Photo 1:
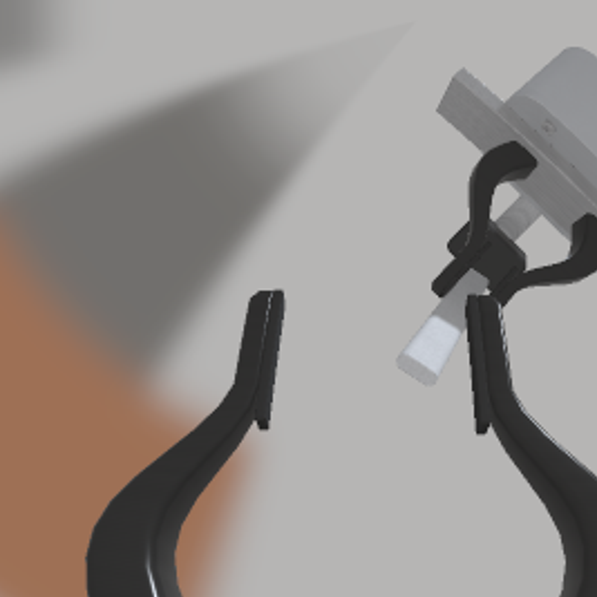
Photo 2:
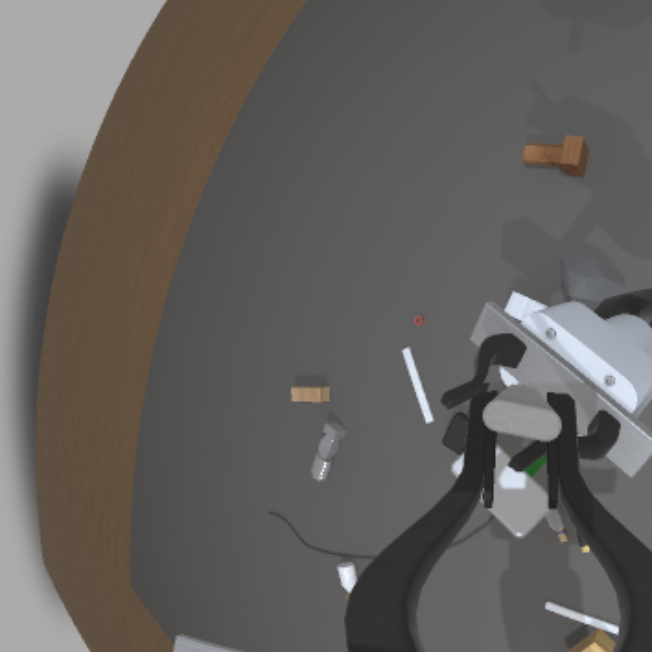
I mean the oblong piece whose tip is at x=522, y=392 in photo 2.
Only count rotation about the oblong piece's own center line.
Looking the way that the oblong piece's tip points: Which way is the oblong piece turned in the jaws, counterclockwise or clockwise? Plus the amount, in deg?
clockwise, 10.5°

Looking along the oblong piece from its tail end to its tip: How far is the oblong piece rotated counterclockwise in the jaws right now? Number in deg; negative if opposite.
-10.5

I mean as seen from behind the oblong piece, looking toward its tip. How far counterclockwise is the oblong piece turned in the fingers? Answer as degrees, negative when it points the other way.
-10.5

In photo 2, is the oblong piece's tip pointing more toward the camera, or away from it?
away

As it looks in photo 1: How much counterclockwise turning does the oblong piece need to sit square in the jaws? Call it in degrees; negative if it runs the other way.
-10.5
